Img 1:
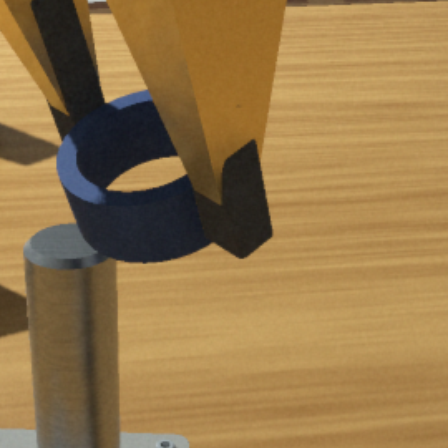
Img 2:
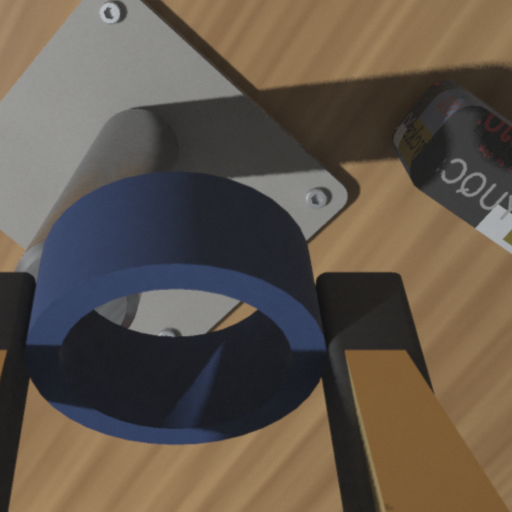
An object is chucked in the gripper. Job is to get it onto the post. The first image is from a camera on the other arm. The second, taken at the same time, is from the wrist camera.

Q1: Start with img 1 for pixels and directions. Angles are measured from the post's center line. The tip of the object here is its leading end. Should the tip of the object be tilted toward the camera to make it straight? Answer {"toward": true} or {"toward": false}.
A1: {"toward": true}
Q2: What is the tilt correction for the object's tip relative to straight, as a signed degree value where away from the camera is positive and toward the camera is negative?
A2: -16°
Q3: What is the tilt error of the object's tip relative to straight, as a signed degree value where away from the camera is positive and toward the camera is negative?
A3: +16°
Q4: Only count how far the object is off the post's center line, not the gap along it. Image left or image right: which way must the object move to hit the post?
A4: Image left
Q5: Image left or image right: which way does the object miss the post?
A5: Image right
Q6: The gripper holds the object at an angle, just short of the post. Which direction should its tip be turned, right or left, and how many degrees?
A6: Left, 14 degrees
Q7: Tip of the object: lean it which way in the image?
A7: Left
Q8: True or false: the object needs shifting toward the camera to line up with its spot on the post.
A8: False
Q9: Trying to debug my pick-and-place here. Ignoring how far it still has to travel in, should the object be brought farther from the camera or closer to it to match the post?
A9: Farther
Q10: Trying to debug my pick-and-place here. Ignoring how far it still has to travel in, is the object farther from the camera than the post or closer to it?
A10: Closer
